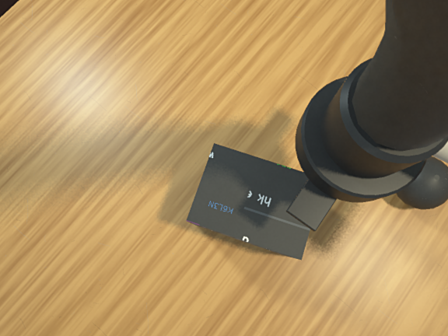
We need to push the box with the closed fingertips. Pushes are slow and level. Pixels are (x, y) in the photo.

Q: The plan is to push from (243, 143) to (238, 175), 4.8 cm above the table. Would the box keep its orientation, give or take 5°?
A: No.
